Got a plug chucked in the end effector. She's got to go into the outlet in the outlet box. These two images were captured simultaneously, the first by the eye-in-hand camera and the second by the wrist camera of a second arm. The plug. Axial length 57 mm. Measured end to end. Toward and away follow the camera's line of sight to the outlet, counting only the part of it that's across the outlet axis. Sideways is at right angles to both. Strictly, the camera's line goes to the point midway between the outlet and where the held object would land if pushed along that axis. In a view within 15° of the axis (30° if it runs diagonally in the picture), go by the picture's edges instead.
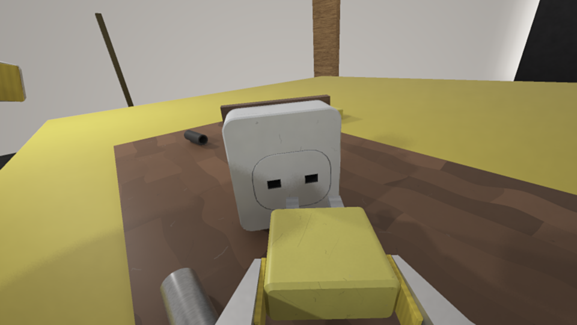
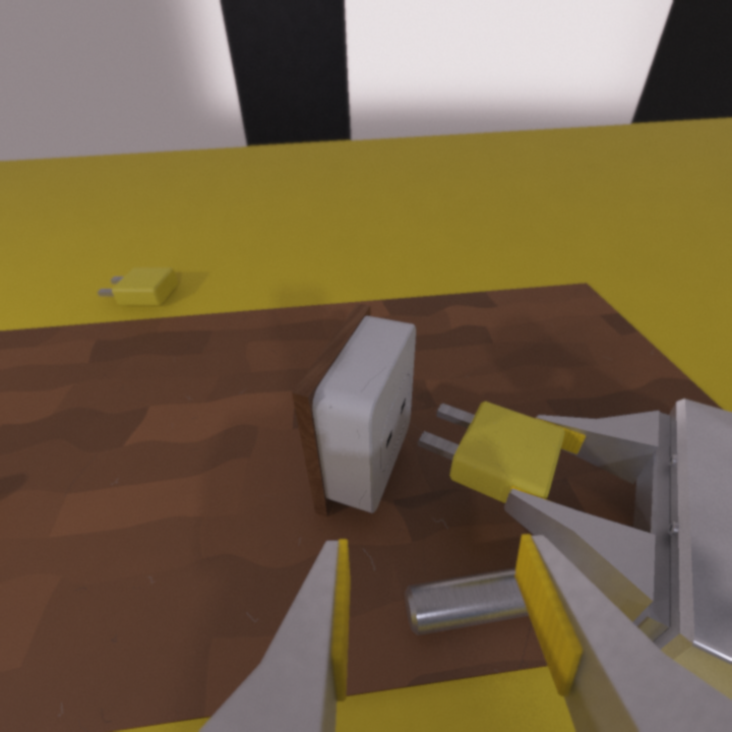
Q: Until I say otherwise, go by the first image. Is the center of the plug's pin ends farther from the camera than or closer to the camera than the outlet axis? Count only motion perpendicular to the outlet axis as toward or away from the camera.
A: farther

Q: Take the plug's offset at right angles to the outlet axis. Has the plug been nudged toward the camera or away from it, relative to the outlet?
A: Away from it
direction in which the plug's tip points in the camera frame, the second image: [-0.87, -0.31, 0.40]

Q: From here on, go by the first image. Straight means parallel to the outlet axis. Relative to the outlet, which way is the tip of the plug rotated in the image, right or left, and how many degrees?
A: Right, 9.1 degrees

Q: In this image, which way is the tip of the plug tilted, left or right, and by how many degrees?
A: Right, 9.1 degrees
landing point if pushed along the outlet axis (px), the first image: (306, 185)
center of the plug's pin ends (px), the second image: (430, 423)
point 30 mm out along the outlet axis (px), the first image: (305, 212)
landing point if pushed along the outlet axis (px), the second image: (400, 416)
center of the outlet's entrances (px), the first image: (293, 181)
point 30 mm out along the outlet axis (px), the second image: (459, 438)
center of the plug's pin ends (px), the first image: (312, 198)
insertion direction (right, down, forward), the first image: [-0.17, -0.40, 0.90]
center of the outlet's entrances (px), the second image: (396, 421)

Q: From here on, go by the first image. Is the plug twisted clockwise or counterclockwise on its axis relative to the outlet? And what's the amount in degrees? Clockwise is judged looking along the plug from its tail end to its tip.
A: clockwise, 2.2°

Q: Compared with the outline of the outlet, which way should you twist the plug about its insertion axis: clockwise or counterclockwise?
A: Twist it counterclockwise.
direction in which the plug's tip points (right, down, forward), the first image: [0.00, -0.42, 0.91]
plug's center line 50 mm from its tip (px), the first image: (328, 284)
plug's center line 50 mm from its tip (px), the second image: (536, 465)

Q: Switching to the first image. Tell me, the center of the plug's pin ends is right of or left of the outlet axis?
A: right

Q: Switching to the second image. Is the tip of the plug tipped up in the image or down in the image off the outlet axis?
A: up

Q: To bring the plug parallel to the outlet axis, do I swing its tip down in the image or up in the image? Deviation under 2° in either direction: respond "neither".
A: down

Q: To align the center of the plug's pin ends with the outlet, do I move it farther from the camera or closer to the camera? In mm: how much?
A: closer, 8.0 mm

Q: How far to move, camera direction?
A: 8.0 mm toward the camera.

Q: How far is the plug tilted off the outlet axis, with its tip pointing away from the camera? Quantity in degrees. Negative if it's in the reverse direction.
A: 6.3

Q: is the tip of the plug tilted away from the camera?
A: yes
